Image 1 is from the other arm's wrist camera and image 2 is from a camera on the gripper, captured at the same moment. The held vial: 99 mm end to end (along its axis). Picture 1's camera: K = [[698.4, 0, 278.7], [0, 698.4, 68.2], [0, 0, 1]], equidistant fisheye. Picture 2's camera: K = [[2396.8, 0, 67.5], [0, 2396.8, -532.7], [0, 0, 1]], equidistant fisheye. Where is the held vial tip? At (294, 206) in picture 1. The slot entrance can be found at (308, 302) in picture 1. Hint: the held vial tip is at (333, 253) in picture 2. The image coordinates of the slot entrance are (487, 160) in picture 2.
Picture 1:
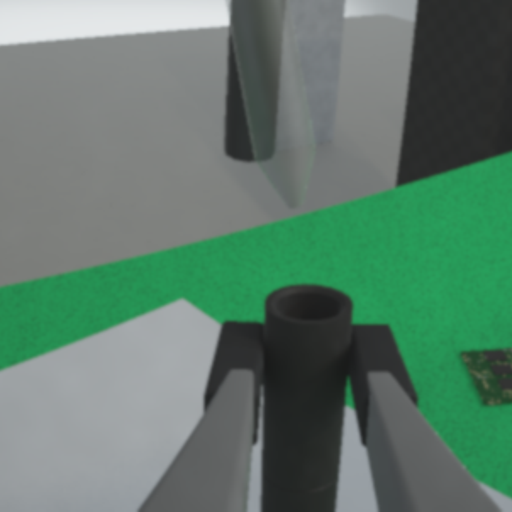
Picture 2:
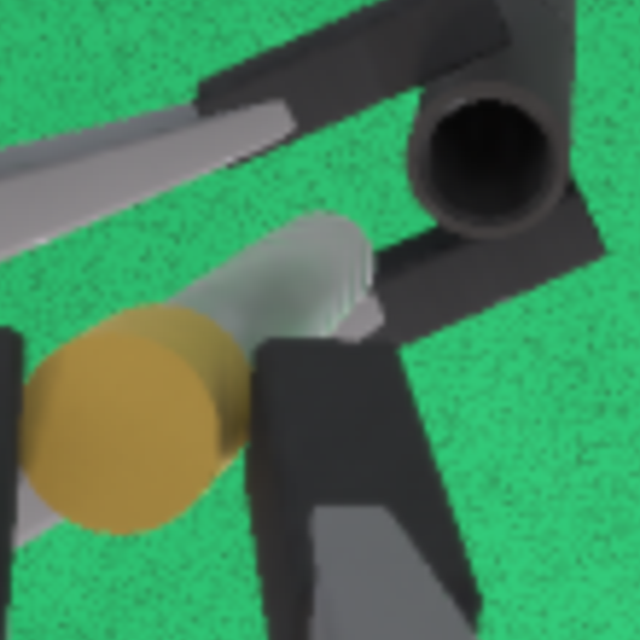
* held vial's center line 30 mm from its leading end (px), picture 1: (264, 38)
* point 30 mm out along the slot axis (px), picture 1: (314, 165)
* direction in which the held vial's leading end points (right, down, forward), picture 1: [0.18, 0.98, 0.07]
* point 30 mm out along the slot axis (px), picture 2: (473, 247)
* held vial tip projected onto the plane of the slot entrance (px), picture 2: (359, 177)
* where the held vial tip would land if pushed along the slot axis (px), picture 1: (290, 335)
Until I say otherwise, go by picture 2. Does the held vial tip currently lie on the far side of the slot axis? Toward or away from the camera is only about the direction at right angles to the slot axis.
yes
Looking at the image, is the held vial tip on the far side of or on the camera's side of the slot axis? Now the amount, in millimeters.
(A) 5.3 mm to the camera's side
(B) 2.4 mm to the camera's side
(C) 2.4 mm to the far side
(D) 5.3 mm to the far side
D
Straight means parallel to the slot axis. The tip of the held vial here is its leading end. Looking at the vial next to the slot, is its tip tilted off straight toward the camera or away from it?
Its tip is tilted off away from the camera.
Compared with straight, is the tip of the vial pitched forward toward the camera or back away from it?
The tip is pitched back away from the camera.
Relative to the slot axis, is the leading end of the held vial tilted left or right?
right
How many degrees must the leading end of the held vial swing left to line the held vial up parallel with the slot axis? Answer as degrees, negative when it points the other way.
4
